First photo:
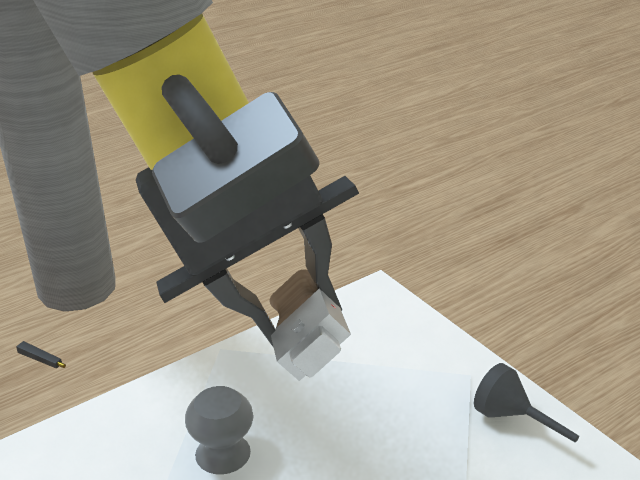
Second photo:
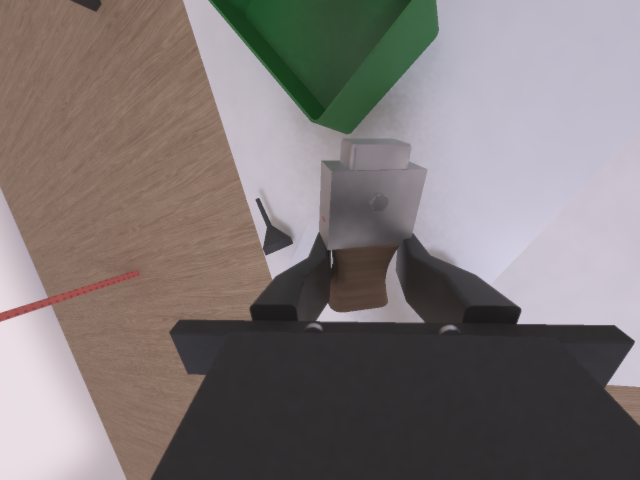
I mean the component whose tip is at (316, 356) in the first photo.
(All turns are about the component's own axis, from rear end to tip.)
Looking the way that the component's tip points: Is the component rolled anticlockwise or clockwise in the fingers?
Clockwise
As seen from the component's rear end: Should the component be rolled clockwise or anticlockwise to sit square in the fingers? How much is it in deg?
17 degrees anticlockwise
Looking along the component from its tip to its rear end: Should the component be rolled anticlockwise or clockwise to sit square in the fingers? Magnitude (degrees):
17 degrees clockwise
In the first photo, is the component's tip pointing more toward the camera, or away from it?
Toward
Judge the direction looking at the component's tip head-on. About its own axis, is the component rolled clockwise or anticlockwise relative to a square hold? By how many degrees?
17 degrees anticlockwise
